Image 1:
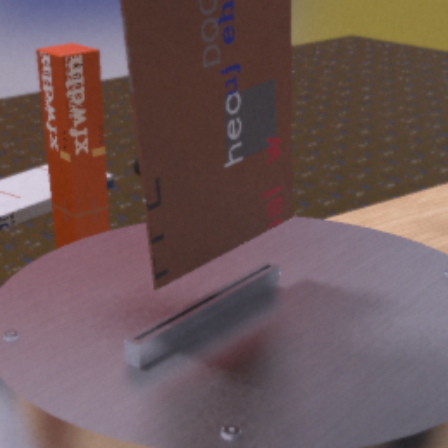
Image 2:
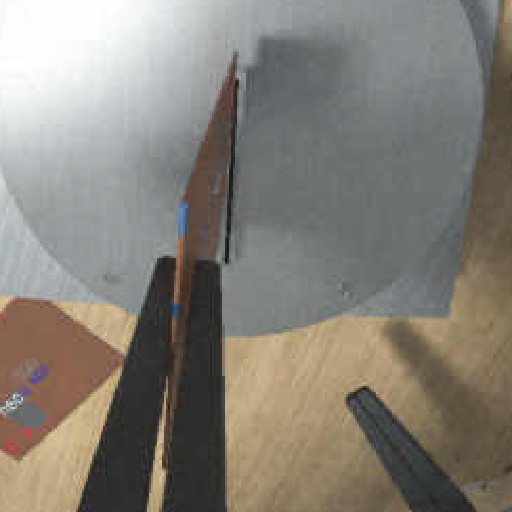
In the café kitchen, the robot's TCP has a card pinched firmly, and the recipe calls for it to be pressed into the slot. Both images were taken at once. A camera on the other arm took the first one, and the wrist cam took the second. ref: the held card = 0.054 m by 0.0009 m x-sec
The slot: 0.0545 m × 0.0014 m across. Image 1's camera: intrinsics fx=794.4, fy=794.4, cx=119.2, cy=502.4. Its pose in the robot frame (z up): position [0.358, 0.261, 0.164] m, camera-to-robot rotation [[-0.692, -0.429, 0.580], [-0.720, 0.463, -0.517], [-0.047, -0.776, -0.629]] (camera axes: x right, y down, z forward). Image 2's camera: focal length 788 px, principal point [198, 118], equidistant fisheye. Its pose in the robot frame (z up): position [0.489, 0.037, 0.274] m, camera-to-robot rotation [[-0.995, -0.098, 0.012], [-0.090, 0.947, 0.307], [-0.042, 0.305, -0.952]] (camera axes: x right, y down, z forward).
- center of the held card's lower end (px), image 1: [227, 251]
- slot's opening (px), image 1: [207, 299]
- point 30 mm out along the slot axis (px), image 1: [210, 177]
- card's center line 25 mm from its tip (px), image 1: [221, 148]
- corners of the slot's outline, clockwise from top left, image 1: [136, 337], [265, 265], [270, 267], [140, 338]
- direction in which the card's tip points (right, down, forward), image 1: [0.14, 0.79, 0.60]
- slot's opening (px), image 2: [231, 175]
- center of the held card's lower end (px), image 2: [226, 152]
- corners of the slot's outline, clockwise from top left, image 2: [233, 81], [239, 82], [228, 261], [223, 261]
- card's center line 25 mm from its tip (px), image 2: [215, 193]
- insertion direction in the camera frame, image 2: [0.04, -0.30, 0.95]
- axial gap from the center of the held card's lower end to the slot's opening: 9 mm
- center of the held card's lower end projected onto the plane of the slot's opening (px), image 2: [227, 141]
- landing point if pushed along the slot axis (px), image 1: [226, 285]

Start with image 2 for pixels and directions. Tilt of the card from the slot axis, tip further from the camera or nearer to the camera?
nearer

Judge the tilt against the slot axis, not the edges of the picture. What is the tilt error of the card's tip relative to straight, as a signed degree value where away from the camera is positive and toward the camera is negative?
-2°

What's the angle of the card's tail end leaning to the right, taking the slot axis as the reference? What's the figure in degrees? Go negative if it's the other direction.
-5

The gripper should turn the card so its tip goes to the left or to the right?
So the tip goes to the left.

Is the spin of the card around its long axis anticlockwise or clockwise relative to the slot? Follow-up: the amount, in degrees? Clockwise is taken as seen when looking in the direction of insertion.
2° clockwise

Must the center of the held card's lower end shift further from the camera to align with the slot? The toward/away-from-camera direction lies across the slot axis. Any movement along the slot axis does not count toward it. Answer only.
yes

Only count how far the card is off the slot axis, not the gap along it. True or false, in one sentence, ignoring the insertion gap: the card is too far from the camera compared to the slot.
False, it is not too far from the camera.

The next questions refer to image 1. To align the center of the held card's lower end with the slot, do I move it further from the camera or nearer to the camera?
nearer

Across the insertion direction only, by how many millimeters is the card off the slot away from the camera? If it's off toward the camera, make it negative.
+9 mm
